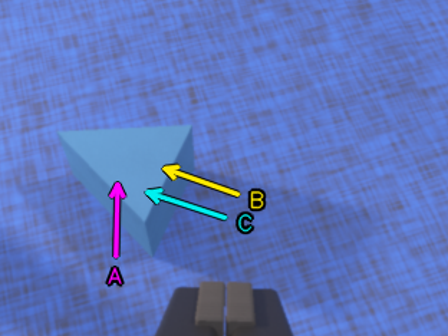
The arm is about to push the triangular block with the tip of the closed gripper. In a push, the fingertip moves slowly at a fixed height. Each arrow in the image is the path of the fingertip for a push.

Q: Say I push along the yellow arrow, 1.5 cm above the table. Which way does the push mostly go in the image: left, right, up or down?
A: left

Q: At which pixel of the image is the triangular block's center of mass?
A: (135, 179)

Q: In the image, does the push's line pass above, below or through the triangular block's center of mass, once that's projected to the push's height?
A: Above it

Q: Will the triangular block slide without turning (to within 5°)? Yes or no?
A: No
